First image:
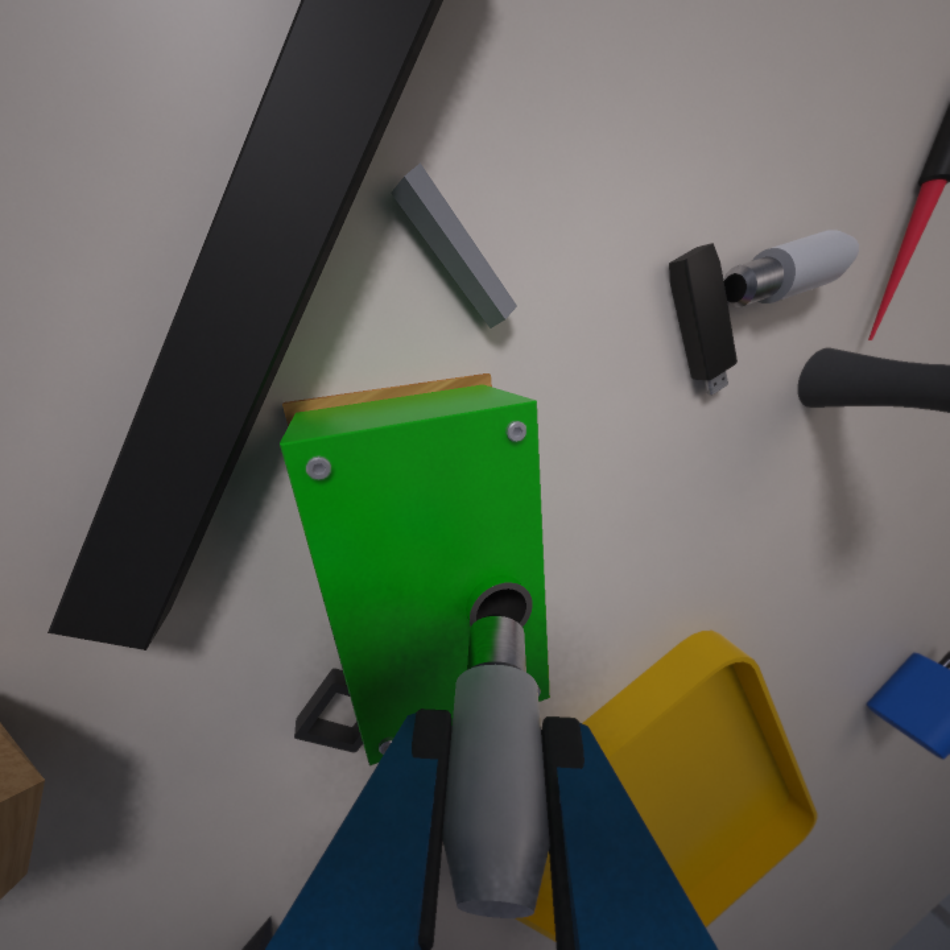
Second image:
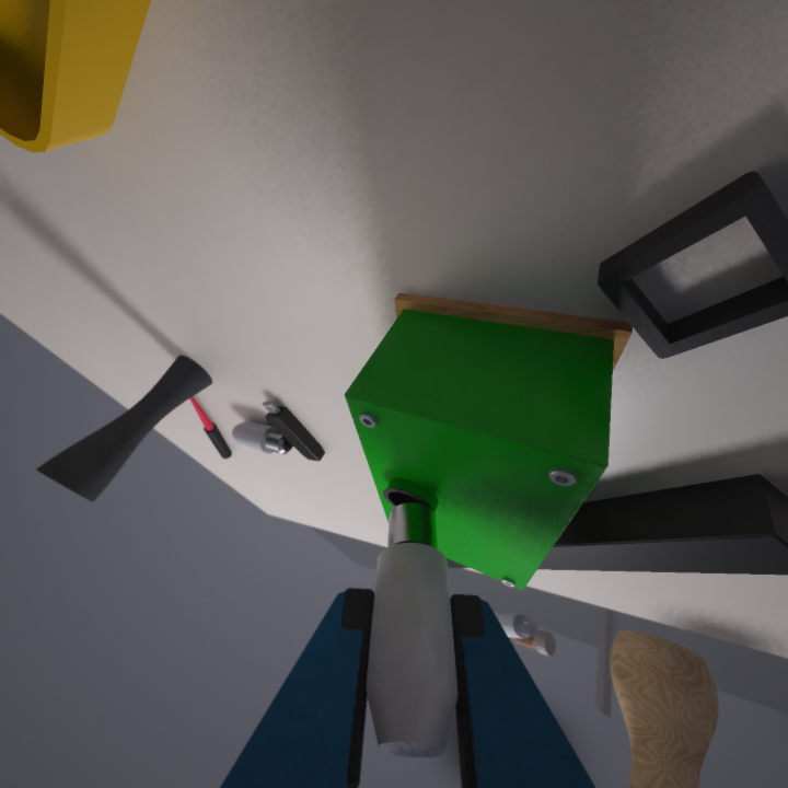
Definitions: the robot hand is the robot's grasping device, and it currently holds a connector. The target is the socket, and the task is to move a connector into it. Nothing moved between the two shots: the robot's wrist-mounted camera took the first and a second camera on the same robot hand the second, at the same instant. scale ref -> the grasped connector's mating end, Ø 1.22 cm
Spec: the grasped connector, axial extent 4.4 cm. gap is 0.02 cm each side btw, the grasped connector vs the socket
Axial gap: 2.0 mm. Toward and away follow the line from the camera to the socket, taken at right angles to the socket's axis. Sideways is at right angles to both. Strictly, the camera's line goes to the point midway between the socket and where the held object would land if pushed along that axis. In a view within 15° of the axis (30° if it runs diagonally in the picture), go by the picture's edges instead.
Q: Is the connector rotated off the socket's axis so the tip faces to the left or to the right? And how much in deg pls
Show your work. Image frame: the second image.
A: Tip at (412, 511)
30 mm back along its center line: (411, 643)
If it were straight, that would be at (360, 637)
The difference has a component of 47.5 px to the right
At about 5.06 px/mm, that's 47.5 / 5.06 = 9.4 mm
Its back end leans asin(9.4 / 30) = 18° that way, so its tip points to the left
So: left, 18°
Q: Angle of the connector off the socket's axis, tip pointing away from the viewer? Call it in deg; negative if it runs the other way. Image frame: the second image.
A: 19
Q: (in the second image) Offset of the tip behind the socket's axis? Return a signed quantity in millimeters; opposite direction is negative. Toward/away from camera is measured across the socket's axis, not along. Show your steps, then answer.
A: The second image: tip at (412, 511), socket at (408, 504)
The first image: tip at (496, 626), socket at (501, 612)
Let g be the gap along the axis, d the offset away from the second image's camera, and s the offset to the right in the second image
s ≈ 1.7 mm
In the second image it looks 1.2 mm out along the axis: 0.94 g + 0.34 d = 1.2
In the first image it looks 1.9 mm out along the axis: 0.68 g - 0.6 d - 0.42 s = 1.9
Solving: g = 2.0 mm, d = -2.1 mm
So: -2.1
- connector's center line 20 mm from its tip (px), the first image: (496, 719)
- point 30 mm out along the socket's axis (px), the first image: (570, 723)
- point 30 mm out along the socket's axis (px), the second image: (357, 623)
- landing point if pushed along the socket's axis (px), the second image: (415, 504)
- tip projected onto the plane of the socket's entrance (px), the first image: (493, 620)
